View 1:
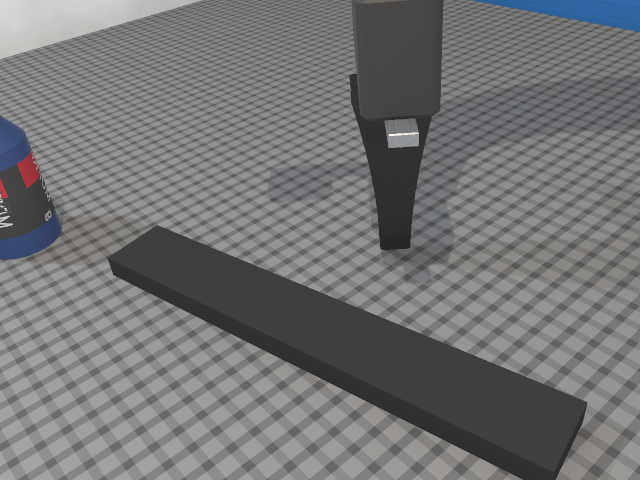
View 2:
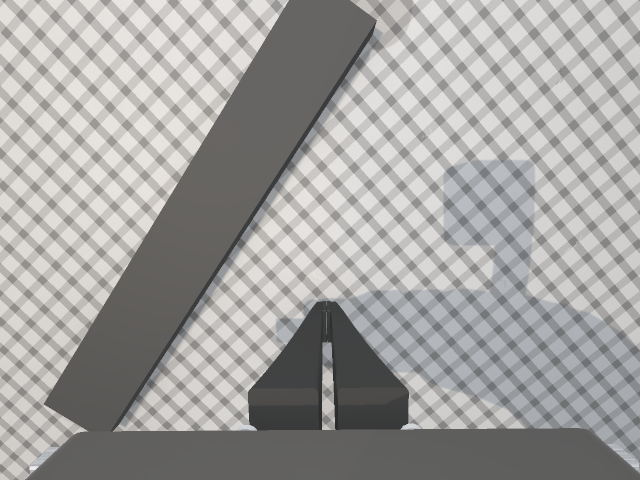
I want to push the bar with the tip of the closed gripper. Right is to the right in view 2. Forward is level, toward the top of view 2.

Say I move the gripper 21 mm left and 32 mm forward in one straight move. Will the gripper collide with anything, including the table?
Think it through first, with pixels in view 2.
Path of the gripper's tip: [326, 315] to [285, 256]
Height above the table: 5 mm to 5 mm
Nothing is in the way.
Answer: No.

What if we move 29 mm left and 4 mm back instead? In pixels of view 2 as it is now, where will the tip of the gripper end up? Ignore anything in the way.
[271, 323]
